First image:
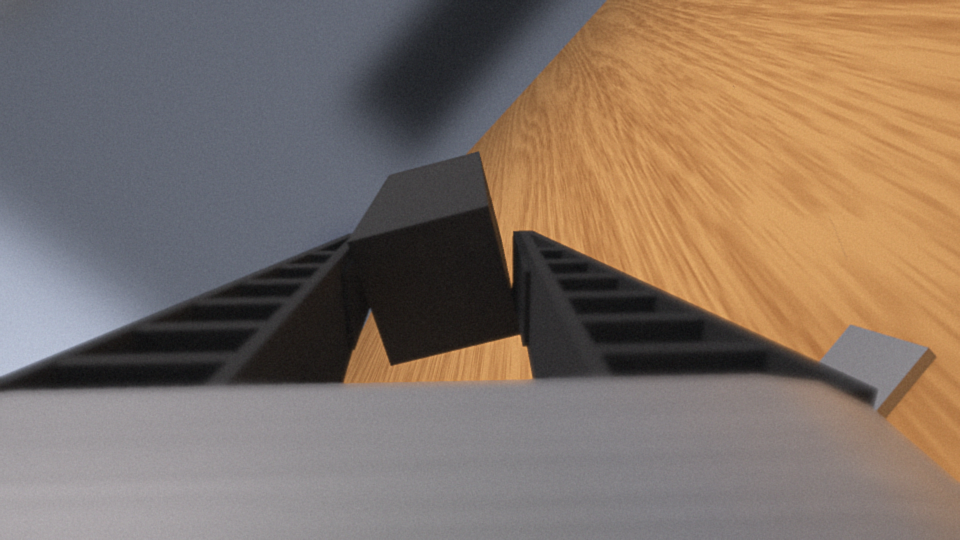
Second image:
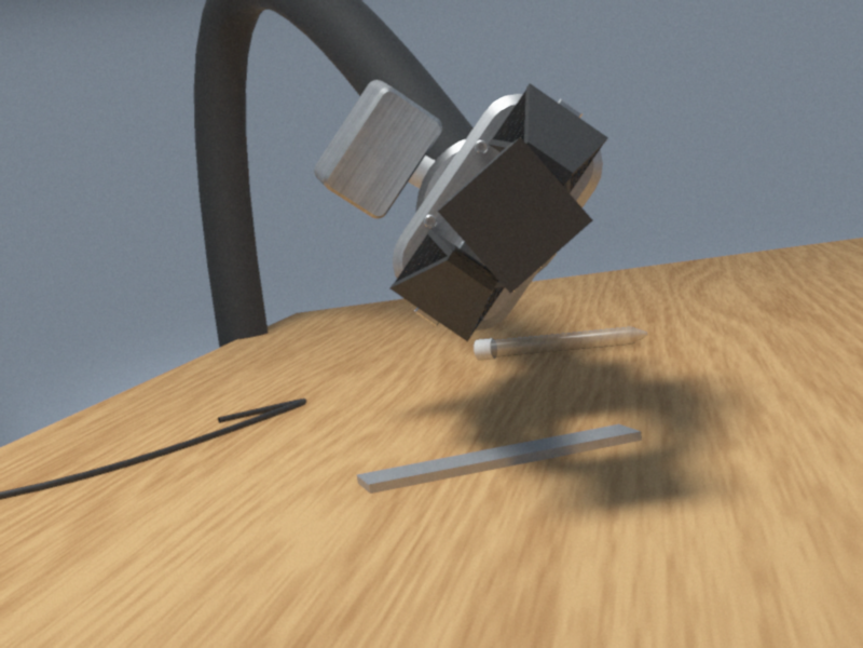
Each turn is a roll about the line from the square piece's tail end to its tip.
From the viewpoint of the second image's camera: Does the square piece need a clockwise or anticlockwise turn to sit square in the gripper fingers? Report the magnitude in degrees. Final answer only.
14 degrees anticlockwise

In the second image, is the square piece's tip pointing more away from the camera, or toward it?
toward

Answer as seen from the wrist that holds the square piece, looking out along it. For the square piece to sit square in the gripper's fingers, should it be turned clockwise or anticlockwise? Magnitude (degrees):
14 degrees clockwise

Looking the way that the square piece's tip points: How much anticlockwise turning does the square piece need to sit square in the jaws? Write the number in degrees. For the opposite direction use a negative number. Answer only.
-14
